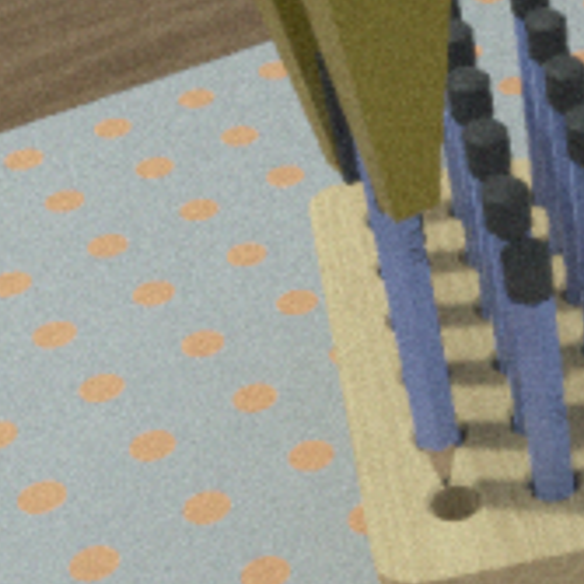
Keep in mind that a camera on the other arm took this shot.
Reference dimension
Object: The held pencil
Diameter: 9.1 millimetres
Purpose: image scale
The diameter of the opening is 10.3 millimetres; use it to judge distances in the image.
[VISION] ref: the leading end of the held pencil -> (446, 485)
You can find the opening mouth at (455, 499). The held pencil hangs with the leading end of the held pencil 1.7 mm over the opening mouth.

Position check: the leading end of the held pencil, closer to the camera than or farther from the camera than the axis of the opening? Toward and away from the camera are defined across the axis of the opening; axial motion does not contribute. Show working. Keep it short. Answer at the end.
Lower end at (446, 485), opening at (455, 499)
Gap along the axis ≈ 1.7 mm
Pushed straight in, it lands at (447, 491)
Its miss has a component of 9.3 px farther from the camera
Scale that way ≈ 3.44 px/mm
Offset = 9.3 / 3.44 = 2.7 mm
Final answer: Farther
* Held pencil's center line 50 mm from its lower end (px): (408, 289)
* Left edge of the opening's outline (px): (429, 504)
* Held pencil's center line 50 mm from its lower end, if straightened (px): (408, 289)
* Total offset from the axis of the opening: 2.9 mm
